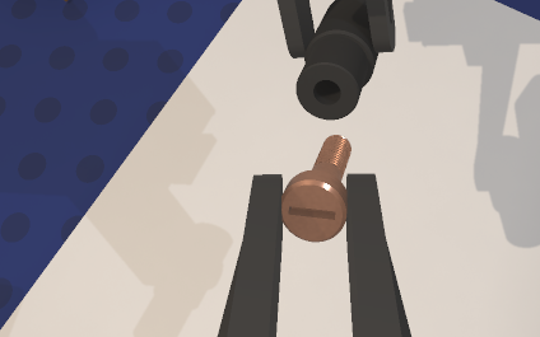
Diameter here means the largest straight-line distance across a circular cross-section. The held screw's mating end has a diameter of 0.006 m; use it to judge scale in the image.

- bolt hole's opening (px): (327, 92)
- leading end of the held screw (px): (337, 147)
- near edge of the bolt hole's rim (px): (331, 80)
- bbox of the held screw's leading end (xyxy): [323, 134, 351, 161]
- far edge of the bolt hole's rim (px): (323, 103)
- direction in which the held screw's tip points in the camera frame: [0.15, -0.23, 0.96]
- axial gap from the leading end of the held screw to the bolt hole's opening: 0.028 m
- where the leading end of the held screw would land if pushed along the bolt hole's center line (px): (357, 85)
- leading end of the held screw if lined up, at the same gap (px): (301, 155)
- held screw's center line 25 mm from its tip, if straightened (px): (311, 227)
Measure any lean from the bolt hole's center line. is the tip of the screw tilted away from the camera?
yes
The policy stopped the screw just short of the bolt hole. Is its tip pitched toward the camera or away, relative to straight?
Its tip is pitched away from the camera.
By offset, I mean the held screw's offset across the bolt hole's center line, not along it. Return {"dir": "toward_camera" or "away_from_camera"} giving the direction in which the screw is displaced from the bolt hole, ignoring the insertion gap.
{"dir": "toward_camera"}
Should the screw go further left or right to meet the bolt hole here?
left
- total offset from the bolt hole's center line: 0.008 m
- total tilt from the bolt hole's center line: 8°
